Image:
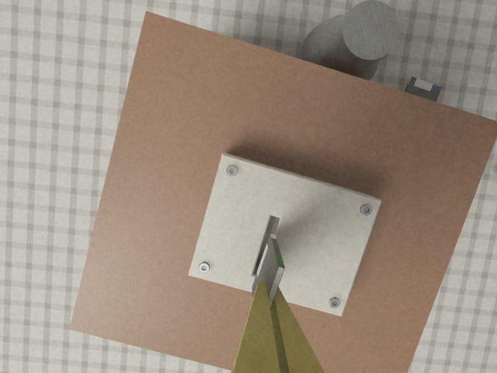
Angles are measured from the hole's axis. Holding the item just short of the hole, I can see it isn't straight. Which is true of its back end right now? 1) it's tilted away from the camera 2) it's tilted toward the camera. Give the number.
1

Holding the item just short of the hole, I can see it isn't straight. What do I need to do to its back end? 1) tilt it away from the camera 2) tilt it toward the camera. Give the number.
2

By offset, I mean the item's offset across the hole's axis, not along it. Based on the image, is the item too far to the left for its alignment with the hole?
Yes

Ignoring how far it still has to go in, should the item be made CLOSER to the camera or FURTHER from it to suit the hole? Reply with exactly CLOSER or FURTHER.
CLOSER
